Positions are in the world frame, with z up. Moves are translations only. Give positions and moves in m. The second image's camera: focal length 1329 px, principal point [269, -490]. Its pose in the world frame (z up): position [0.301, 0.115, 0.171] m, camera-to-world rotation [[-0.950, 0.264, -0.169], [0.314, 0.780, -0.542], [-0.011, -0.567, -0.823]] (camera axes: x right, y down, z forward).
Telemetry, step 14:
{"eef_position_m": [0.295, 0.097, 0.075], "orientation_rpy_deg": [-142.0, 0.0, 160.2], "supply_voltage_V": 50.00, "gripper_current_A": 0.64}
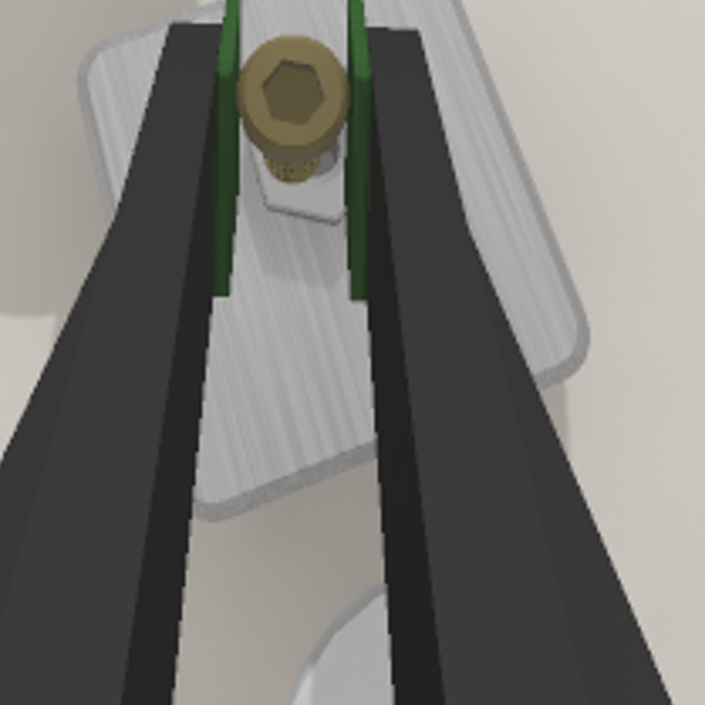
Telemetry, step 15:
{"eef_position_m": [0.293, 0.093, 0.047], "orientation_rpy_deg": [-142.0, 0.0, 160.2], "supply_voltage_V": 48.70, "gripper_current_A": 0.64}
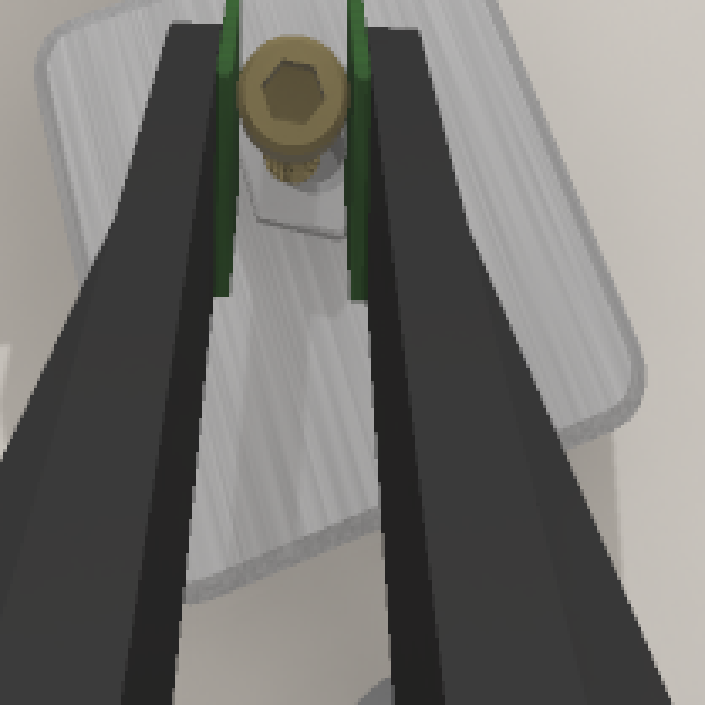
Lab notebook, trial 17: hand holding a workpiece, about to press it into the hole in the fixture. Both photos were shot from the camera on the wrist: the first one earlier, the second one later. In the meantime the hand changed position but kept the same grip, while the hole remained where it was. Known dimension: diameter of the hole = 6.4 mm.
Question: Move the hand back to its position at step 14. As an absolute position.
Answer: [0.295, 0.097, 0.075]
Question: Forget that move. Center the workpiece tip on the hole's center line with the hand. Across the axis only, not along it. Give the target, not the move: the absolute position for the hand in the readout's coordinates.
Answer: [0.291, 0.093, 0.047]
